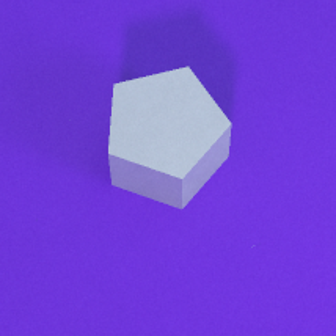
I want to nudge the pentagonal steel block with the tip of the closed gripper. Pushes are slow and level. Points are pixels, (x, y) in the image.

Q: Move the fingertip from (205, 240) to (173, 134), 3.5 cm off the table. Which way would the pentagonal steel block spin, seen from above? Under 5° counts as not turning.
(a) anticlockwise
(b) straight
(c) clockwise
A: b
